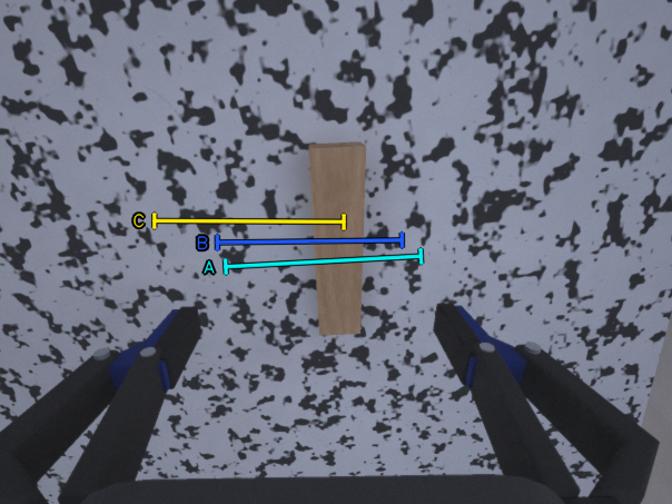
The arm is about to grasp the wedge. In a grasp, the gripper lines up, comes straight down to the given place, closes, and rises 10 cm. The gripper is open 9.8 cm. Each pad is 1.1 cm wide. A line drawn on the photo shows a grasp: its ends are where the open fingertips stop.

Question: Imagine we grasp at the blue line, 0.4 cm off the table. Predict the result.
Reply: It's held firmly, and lifts cleanly.
